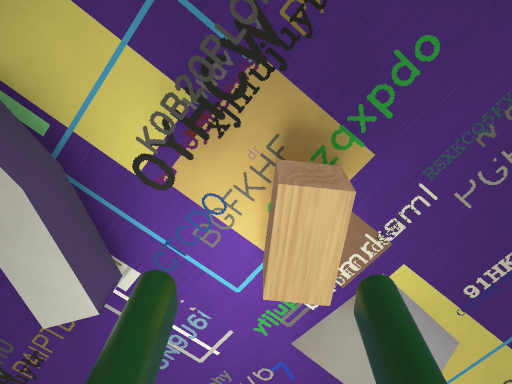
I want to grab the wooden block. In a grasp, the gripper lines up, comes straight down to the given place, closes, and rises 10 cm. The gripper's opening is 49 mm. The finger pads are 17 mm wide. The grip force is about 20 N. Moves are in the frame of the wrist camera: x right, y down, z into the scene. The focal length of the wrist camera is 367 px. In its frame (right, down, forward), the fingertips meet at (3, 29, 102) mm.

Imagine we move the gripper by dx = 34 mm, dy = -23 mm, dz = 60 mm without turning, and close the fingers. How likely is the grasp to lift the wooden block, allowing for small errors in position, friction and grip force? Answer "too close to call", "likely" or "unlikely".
unlikely
